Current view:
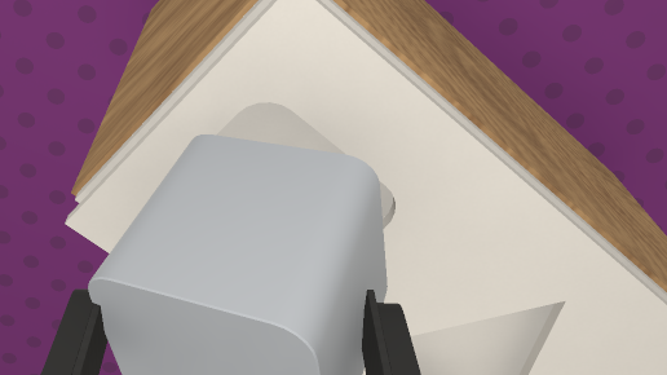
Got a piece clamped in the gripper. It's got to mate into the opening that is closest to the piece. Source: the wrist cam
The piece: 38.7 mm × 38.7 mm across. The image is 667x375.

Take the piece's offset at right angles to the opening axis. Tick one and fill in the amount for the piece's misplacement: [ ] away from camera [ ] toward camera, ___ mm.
Toward camera, 7 mm

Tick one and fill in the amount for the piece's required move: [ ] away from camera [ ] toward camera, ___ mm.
Away from camera, 7 mm

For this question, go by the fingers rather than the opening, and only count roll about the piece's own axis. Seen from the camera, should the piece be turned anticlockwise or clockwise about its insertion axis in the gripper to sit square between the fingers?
Clockwise

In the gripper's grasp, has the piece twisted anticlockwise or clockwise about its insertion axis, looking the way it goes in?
Anticlockwise

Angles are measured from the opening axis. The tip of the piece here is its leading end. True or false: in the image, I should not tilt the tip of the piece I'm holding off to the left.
False

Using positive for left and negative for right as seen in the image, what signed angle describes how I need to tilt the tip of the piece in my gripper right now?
22°

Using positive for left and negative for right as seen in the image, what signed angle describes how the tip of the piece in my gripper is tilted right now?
-22°

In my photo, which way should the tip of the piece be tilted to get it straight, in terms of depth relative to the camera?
Away from the camera

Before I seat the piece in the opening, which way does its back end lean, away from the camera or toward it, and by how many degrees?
Away from the camera, by 10 degrees.

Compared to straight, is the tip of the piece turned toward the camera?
Yes

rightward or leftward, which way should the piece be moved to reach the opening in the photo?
leftward

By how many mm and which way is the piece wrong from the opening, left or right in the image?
4 mm right
